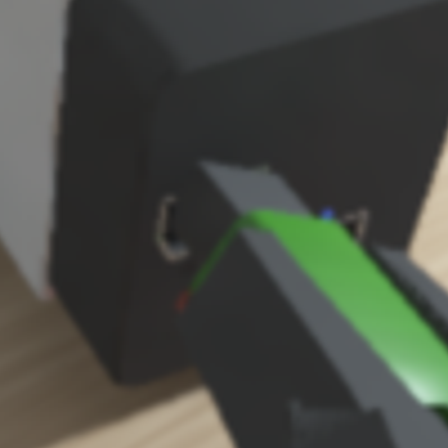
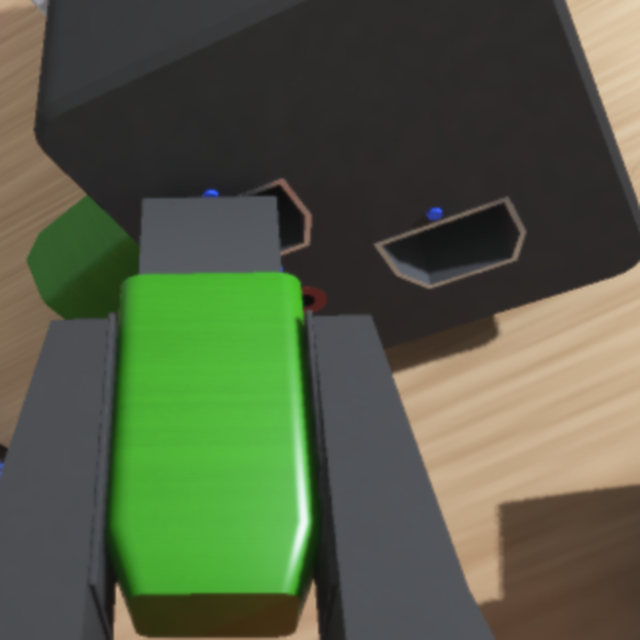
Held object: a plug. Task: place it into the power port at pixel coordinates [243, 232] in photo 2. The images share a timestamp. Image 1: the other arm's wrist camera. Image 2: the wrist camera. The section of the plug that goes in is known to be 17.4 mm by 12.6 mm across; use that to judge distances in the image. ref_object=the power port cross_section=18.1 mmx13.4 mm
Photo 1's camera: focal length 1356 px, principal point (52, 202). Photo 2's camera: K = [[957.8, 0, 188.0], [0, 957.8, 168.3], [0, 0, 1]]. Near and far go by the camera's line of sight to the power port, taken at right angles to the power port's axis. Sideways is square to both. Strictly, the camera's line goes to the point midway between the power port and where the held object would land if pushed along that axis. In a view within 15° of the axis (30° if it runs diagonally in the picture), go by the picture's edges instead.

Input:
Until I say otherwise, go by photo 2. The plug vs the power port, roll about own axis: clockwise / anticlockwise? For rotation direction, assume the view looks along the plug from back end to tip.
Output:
Clockwise

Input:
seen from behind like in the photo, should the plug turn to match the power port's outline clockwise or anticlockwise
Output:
anticlockwise

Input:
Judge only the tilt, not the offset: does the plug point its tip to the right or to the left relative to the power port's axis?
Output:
Right

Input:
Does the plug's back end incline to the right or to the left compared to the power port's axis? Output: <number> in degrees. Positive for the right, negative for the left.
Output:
-2

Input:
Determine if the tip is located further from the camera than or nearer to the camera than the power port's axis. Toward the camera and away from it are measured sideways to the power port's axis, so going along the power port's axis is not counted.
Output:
Nearer

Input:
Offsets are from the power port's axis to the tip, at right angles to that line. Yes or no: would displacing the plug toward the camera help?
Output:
No
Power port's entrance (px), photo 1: (211, 215)
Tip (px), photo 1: (217, 199)
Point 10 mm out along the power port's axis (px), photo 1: (244, 256)
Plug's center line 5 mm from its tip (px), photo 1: (233, 219)
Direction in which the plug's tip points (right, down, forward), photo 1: [-0.42, -0.63, 0.65]
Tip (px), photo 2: (210, 226)
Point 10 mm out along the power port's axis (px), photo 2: (248, 291)
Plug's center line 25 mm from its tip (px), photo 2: (212, 392)
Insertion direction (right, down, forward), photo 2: [-0.03, -0.74, 0.68]
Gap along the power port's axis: 2.9 mm
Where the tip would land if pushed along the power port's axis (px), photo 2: (209, 210)
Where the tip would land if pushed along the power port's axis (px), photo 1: (208, 187)

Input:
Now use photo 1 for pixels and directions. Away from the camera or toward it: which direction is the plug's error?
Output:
Toward the camera.
